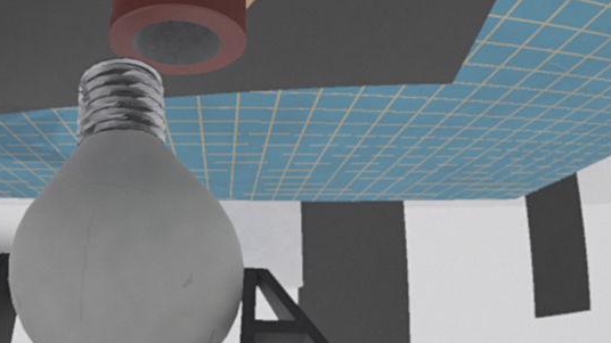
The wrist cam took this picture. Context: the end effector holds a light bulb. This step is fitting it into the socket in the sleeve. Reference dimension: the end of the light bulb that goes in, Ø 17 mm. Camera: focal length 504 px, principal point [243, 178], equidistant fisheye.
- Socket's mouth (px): [176, 44]
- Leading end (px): [121, 82]
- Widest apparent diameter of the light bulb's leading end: 76 px
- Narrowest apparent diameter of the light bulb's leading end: 47 px
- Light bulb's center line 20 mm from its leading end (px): [122, 170]
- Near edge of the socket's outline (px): [181, 20]
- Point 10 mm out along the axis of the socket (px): [174, 88]
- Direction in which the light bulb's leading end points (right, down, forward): [-0.14, -0.89, 0.44]
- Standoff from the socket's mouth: 8.4 mm
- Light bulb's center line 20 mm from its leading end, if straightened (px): [113, 179]
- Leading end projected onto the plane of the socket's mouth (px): [124, 45]
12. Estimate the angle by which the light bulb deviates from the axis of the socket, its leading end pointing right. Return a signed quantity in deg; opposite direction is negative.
-5
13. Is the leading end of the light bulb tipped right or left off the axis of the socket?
Left
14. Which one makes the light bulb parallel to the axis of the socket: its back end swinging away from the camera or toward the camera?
Away
